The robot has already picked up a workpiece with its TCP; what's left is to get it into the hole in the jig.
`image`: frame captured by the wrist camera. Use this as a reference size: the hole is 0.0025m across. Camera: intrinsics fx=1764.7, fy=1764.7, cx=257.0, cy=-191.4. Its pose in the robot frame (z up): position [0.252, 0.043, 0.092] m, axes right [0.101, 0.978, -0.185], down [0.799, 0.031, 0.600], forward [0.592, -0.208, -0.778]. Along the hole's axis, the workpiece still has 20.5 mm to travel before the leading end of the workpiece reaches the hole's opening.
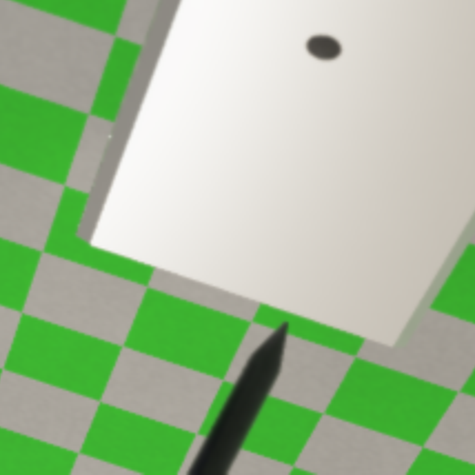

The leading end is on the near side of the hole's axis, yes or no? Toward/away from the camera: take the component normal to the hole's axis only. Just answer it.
no
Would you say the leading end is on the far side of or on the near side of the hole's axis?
far side
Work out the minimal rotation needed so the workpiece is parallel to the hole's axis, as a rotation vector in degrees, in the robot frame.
[-15, -2, 0]
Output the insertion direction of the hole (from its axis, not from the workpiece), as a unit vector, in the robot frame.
[0.00, 0.00, -1.00]
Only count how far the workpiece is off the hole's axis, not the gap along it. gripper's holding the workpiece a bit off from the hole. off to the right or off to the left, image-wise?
to the right
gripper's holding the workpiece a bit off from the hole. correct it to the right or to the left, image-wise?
to the left
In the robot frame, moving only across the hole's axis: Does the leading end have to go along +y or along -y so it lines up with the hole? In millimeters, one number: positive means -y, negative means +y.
1.0
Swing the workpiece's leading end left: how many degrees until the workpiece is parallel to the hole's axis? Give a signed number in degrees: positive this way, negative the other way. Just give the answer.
14
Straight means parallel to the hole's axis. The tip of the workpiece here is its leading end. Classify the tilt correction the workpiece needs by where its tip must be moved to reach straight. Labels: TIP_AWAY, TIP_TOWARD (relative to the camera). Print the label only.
TIP_AWAY
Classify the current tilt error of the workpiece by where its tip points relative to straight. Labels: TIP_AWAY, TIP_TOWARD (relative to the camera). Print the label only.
TIP_TOWARD
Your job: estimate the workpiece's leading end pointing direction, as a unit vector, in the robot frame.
[-0.04, 0.26, -0.96]
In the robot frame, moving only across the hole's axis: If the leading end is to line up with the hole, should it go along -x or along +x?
-x
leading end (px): (286, 322)
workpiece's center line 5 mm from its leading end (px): (248, 395)
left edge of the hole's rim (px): (305, 43)
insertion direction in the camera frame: [0.18, -0.60, 0.78]
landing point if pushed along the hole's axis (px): (340, 64)
